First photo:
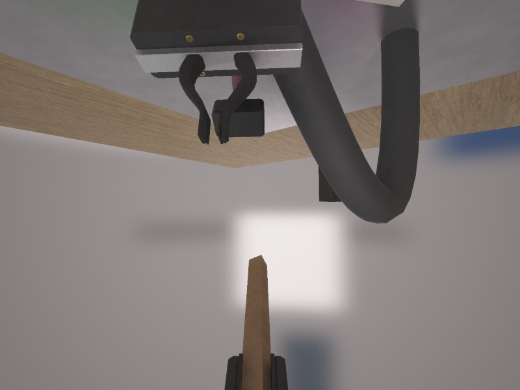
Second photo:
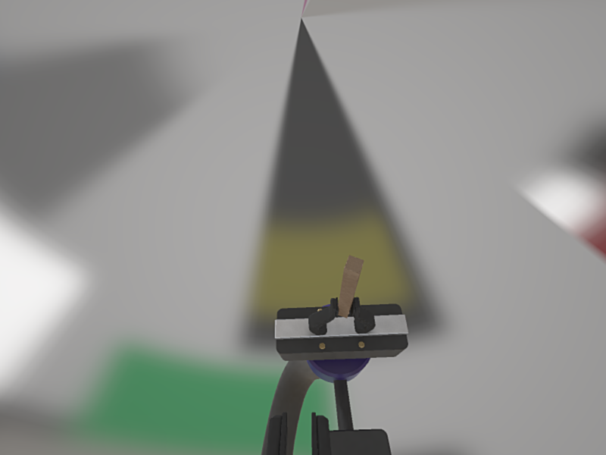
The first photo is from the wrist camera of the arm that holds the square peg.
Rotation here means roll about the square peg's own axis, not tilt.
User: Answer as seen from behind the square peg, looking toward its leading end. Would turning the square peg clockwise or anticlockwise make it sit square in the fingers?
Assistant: clockwise

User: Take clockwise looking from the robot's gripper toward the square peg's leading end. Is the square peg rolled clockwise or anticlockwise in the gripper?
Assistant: anticlockwise

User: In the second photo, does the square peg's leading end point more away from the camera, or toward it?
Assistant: toward

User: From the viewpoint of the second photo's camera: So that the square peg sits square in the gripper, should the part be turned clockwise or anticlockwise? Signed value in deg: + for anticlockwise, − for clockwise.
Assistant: +25

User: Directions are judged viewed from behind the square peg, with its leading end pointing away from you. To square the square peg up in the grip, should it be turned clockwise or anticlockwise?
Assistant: clockwise
